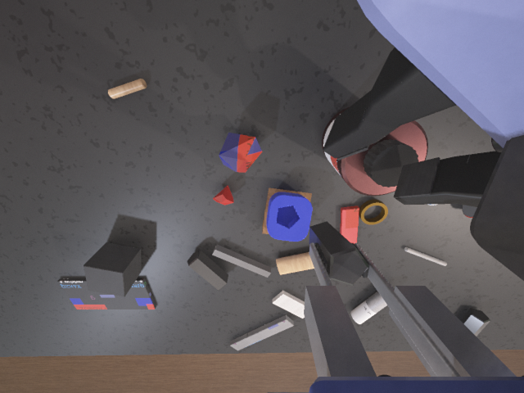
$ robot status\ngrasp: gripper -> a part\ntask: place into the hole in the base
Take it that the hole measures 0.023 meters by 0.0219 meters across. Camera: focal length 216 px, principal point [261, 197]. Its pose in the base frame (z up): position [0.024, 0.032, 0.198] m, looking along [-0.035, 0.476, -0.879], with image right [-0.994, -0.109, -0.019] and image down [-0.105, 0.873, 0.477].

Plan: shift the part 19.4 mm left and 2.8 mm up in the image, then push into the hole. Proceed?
No. Turn the part 7.6° clockwise, as seen from its back end. Then make that move, and push it straight in.
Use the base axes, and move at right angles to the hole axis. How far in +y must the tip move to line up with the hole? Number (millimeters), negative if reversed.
-0.6
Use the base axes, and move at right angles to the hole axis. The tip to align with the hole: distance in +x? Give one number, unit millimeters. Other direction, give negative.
19.6
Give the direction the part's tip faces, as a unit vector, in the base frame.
[-0.02, 0.33, -0.94]
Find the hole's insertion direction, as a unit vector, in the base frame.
[0.01, 0.33, -0.95]
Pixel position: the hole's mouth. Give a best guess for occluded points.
[287, 216]
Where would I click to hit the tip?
[321, 234]
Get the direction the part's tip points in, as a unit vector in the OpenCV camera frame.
[0.00, -0.16, 0.99]
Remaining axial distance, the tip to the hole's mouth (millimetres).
Hard to tell at this size: roughly 34 to 56 mm. A closer look would settle it.
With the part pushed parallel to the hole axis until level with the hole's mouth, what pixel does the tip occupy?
[307, 219]
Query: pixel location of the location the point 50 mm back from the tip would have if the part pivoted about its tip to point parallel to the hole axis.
[349, 266]
